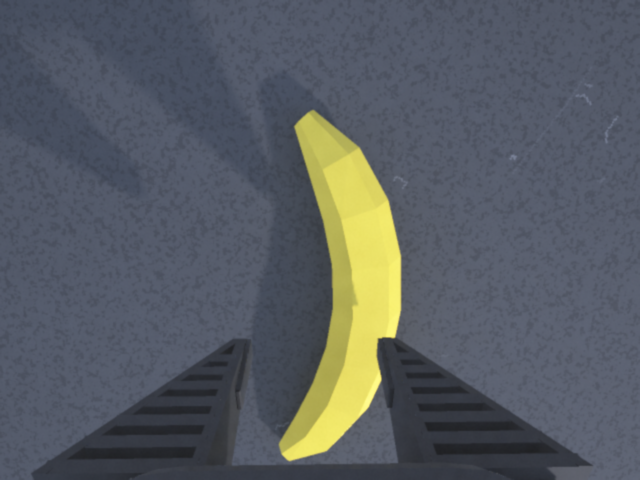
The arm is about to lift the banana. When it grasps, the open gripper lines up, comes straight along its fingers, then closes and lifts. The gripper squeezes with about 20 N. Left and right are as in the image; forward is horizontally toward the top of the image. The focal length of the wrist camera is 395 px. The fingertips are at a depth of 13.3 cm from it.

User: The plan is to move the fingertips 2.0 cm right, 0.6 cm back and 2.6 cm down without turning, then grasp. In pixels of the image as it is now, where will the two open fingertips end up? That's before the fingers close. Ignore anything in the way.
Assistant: (312, 331) and (415, 331)

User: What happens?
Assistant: It's held firmly, and lifts cleanly.

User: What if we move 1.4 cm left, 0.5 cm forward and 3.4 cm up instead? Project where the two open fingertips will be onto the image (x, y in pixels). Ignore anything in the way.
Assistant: (173, 392) and (342, 390)
